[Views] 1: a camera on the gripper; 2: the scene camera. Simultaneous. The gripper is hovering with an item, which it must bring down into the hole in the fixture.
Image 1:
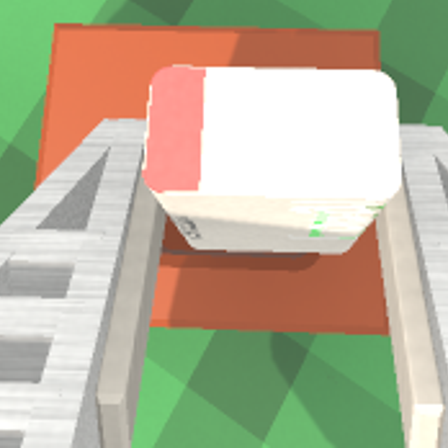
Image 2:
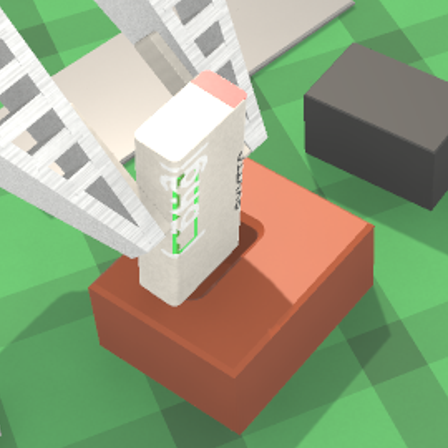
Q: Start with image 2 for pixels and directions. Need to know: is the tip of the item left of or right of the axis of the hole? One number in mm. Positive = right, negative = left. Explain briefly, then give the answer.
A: Tip at (189, 261), hole at (206, 250)
Gap along the axis ≈ 1.9 mm
Pushed straight in, it lands at (190, 267)
Its miss has a component of 18.4 px left
Scale that way ≈ 4.72 px/mm
Offset = 18.4 / 4.72 = 3.9 mm
So: -3.9
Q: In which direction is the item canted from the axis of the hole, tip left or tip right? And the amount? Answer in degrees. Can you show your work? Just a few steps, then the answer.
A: Tip at (189, 261)
30 mm back along its center line: (190, 173)
If it were straight, that would be at (177, 164)
The difference has a component of 12.1 px right
At about 5.15 px/mm, that's 12.1 / 5.15 = 2.3 mm
Its rear end leans asin(2.3 / 30) = 4° that way, so its tip points left
So: left, 4°
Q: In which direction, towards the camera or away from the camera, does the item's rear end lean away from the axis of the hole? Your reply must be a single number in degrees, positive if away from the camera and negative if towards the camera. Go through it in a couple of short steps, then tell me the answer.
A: Tip at (189, 261)
30 mm back along its center line: (190, 173)
If it were straight, that would be at (177, 164)
The difference has a component of 9.4 px towards the camera
At about 3.75 px/mm, that's 9.4 / 3.75 = 2.5 mm
Its rear end leans asin(2.5 / 30) = 5° that way, so its tip points away from the camera
So: -5
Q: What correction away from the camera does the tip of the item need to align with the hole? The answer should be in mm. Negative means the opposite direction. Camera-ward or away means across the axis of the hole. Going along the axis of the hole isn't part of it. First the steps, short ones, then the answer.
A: Tip at (189, 261), hole at (206, 250)
Gap along the axis ≈ 1.9 mm
Pushed straight in, it lands at (190, 267)
Its miss has a component of 14.9 px towards the camera
Scale that way ≈ 3.64 px/mm
Offset = 14.9 / 3.64 = 4.1 mm
So: 4.1
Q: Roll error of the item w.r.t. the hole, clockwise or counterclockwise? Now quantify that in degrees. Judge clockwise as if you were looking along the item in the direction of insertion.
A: 0°
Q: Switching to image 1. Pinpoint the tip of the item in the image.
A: (269, 207)
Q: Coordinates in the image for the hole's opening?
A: (228, 207)
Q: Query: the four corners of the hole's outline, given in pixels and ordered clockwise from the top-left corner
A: (146, 157), (313, 162), (313, 259), (140, 253)
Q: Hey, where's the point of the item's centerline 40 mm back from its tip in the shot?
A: (271, 147)
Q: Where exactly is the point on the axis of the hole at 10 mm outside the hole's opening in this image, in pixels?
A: (224, 205)
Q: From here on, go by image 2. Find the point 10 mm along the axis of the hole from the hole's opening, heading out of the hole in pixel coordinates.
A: (203, 219)
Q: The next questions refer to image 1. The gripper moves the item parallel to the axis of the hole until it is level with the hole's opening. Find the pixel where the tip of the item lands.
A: (269, 207)
